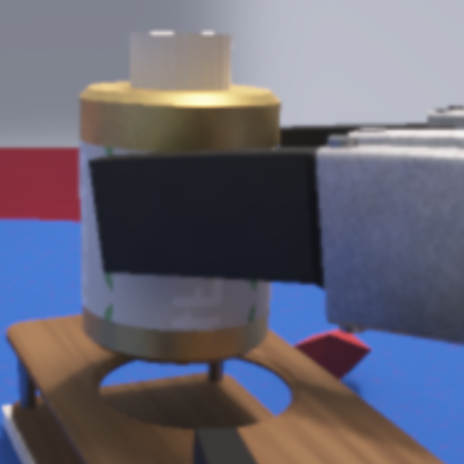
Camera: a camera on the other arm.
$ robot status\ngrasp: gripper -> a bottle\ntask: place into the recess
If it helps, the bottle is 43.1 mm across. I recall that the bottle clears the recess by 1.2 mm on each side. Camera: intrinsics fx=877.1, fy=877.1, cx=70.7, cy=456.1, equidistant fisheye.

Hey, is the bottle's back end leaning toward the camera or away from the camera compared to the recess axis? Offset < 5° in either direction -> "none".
none
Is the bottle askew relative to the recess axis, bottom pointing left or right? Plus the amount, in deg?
0.6° left
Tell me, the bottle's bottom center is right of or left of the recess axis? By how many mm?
5.3 mm left
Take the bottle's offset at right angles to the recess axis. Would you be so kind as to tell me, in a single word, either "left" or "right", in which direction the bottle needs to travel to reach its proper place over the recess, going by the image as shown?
right
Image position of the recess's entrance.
[196, 381]
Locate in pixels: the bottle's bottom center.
[174, 333]
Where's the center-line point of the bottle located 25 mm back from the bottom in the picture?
[177, 229]
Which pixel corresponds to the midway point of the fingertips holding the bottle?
[167, 192]
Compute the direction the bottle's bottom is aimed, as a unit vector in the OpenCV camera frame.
[0.02, 0.88, 0.47]
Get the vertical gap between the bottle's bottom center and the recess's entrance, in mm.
10.9
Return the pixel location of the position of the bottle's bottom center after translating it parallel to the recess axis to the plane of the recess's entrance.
[173, 376]
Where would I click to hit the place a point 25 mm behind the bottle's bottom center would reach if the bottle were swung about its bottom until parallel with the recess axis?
[176, 229]
